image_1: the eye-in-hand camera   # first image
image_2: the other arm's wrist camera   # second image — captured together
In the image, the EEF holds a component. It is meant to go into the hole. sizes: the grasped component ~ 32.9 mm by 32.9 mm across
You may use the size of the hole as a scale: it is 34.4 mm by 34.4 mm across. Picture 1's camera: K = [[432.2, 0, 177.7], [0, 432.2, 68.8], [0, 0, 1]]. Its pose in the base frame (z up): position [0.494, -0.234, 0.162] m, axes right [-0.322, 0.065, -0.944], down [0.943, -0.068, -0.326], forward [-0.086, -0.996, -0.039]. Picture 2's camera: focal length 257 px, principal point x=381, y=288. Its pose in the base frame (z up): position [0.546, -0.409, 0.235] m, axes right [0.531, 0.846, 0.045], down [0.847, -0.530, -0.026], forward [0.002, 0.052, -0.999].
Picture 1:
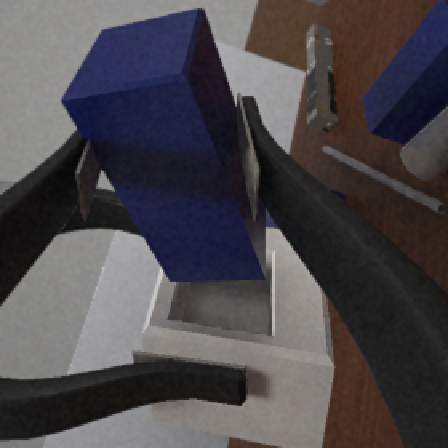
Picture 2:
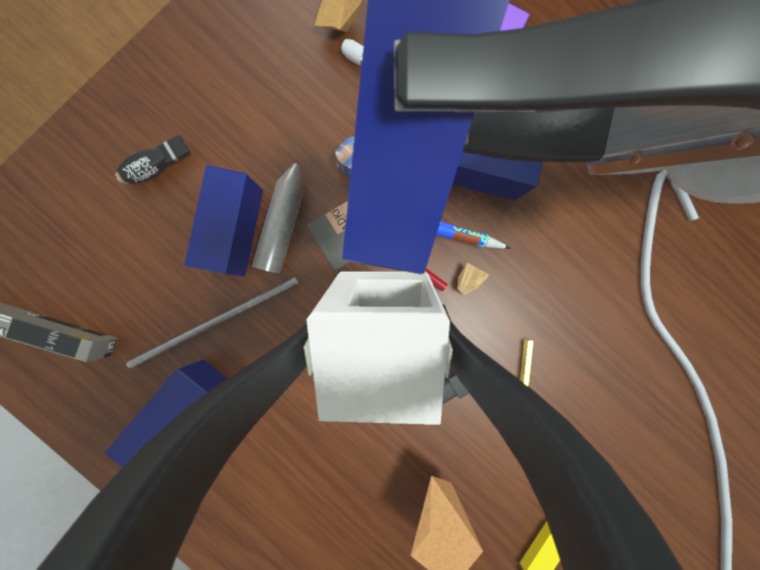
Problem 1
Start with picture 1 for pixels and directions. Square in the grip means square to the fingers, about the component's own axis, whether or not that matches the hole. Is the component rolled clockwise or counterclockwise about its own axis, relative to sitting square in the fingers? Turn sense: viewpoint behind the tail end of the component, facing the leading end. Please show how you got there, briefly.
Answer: Across its leading end, its midline runs from x=181, y=240 to x=263, y=236
Square in the fingers, that would run from x=181, y=245 to x=262, y=230
So it's rolled about 9° clockwise
Final answer: Clockwise
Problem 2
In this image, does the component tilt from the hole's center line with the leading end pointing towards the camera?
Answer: No
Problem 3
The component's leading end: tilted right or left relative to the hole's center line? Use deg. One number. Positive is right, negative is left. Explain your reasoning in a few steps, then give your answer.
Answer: Leading end at x=221, y=238
50 mm back along its center line: x=177, y=140
If it were straight, that would be at x=219, y=119
The difference has a component of 41.7 px left
At about 3.25 px/mm, that's 41.7 / 3.25 = 12.8 mm
Its tail end leans asin(12.8 / 50) = 15° that way, so its leading end points right
Final answer: 15
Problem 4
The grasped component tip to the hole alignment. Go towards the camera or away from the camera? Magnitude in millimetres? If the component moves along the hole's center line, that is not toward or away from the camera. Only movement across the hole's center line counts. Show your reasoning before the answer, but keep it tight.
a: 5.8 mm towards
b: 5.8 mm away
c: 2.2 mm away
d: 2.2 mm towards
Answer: Picture 1: leading end at x=221, y=238, hole at x=225, y=282
Picture 2: leading end at x=384, y=251, hole at x=389, y=291
Let g be the gap along the axis, d the offset away from picture 1's camera, and s the offset to the right in picture 1
s ≈ -1.4 mm
In picture 1 it looks 14.2 mm out along the axis: 0.63 g + 0.78 d = 14.2
In picture 2 it looks 18.0 mm out along the axis: 0.94 g - 0.04 d + 0.35 s = 18.0
Solving: g = 19.8 mm, d = 2.2 mm
Final answer: d
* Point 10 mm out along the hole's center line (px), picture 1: x=225, y=262
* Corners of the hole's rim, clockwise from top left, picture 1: x=188, y=241, x=272, y=251, x=271, y=333, x=170, y=317
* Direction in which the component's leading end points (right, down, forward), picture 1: [0.32, 0.79, 0.52]
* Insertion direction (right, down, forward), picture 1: [0.05, 0.91, 0.42]
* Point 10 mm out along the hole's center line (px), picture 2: x=389, y=271
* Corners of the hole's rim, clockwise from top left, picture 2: x=358, y=280, x=421, y=280, x=430, y=306, x=347, y=305
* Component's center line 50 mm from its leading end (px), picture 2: x=411, y=120
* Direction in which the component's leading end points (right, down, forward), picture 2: [-0.17, 0.82, 0.55]
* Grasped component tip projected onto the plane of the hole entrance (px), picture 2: x=385, y=292
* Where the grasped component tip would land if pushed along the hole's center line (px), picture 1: x=221, y=277
